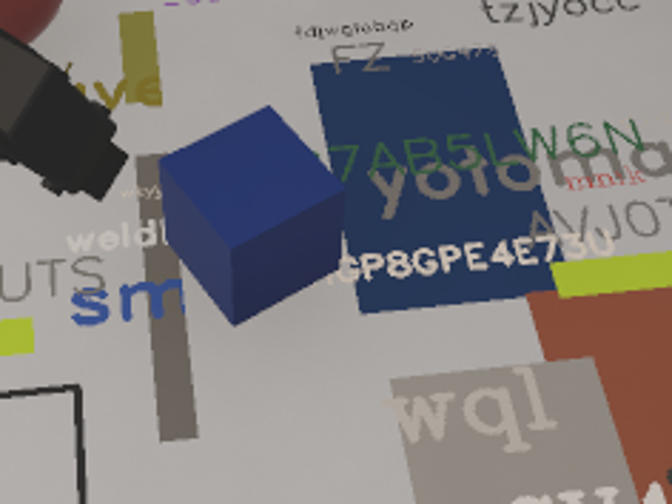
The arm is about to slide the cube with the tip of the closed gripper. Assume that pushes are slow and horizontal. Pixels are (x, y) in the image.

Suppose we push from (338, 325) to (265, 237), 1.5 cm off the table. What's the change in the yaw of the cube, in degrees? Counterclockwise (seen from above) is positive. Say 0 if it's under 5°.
0
